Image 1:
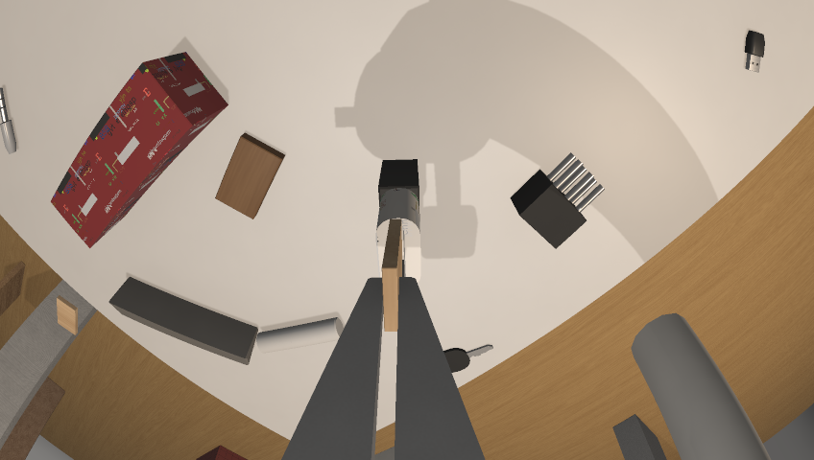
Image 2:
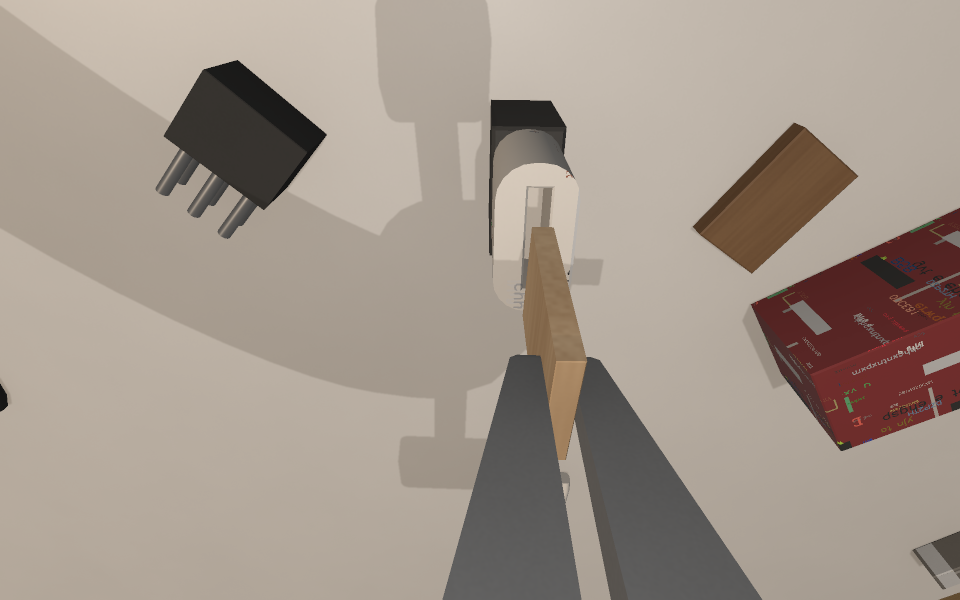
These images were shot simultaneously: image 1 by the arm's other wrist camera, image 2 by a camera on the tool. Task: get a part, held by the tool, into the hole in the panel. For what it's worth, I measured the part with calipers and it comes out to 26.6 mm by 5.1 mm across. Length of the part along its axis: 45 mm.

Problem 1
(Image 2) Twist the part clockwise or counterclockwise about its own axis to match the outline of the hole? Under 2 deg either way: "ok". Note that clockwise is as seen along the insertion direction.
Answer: ok
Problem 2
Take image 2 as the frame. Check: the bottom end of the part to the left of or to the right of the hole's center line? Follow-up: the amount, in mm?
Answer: 1.4 mm left
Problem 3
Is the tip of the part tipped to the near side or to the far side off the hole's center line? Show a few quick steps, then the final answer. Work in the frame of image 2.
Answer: Tip at x=537, y=273
30 mm back along its center line: x=551, y=356
If it were straight, that would be at x=550, y=344
The difference has a component of 13.4 px to the far side
At about 4.0 px/mm, that's 13.4 / 4.0 = 3.4 mm
Its back end leans asin(3.4 / 30) = 7° that way, so its tip points to the near side
Answer: Near side
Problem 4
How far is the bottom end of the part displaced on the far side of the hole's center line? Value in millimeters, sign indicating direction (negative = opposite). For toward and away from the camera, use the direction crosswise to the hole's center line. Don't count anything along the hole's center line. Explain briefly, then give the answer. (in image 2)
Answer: Image 2: tip at x=537, y=273, hole at x=536, y=241
Image 1: tip at x=396, y=246, hole at x=397, y=256
Let g be the gap along the axis, d the offset away from image 2's camera, and s the offset to the right in image 2
s ≈ -1.4 mm
In image 2 it looks 7.8 mm out along the axis: 0.42 g + 0.91 d + 0.01 s = 7.8
In image 1 it looks -4.7 mm out along the axis: 0.55 g - 0.8 d + 0.25 s = -4.7
Solving: g = 2.7 mm, d = 7.3 mm
Answer: 7.3
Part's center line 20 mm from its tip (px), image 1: x=394, y=267
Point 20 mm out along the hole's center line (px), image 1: x=397, y=282
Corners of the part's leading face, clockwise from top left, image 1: x=389, y=218, x=401, y=218, x=402, y=272, x=391, y=272
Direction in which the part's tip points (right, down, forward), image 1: [0.02, -0.39, 0.92]
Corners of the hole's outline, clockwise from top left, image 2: x=528, y=188, x=552, y=188, x=544, y=289, x=522, y=289
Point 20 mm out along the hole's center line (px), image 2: x=544, y=280
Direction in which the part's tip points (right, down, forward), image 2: [-0.01, -0.60, 0.80]
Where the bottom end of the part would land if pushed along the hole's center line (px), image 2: x=536, y=268
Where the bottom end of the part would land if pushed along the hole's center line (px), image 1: x=396, y=243
